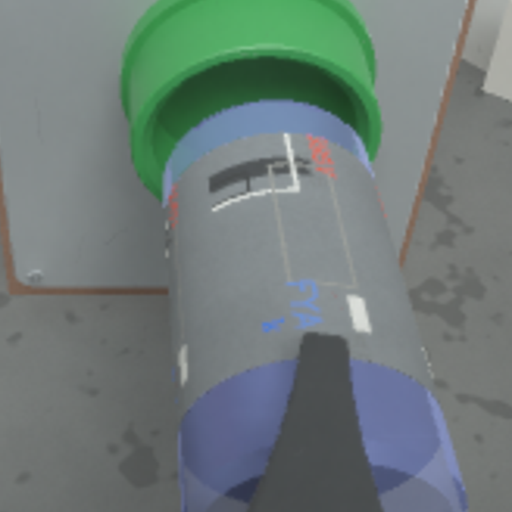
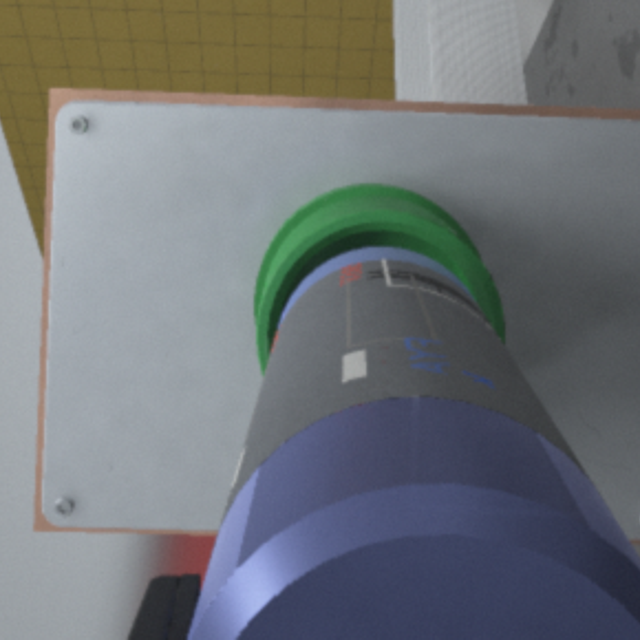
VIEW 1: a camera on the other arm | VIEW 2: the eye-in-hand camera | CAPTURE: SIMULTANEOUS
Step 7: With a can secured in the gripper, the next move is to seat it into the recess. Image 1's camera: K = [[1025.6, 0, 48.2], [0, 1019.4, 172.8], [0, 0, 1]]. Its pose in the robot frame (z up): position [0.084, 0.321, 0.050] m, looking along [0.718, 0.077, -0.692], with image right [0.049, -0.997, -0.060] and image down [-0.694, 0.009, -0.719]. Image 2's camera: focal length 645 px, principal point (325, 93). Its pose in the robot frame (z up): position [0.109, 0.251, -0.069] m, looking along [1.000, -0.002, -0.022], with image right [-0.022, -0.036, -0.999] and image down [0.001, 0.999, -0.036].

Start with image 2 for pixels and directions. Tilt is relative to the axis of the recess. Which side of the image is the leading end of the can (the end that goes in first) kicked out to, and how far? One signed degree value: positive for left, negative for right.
-3°
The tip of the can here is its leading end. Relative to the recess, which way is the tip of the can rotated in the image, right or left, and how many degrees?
Right, 3 degrees
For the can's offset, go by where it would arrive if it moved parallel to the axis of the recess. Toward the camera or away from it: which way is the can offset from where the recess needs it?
Toward
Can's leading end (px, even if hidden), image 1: (263, 173)
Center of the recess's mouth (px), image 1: (254, 145)
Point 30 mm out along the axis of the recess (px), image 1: (271, 263)
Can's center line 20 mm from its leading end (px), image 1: (276, 250)
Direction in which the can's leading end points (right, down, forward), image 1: [0.05, -0.66, 0.75]
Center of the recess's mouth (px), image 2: (381, 335)
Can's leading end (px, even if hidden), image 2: (381, 350)
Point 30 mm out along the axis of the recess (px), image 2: (404, 414)
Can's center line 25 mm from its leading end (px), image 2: (392, 421)
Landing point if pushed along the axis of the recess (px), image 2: (376, 331)
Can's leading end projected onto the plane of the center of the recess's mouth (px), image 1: (258, 141)
